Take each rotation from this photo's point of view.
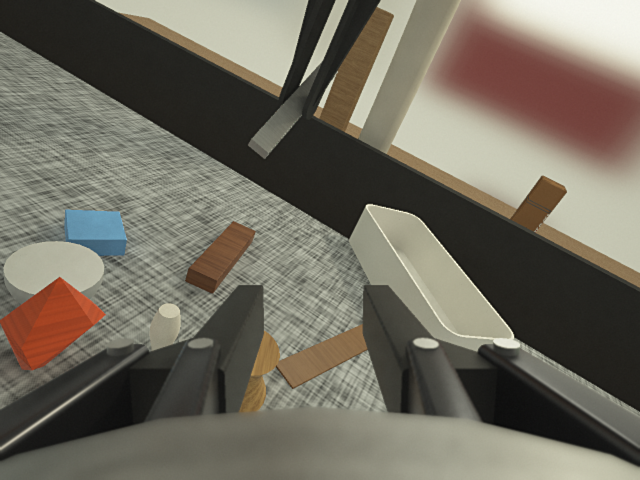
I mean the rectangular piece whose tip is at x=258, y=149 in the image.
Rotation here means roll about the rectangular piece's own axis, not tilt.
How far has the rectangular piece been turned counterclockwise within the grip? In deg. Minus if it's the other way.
-21
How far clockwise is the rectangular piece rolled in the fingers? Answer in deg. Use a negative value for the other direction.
21
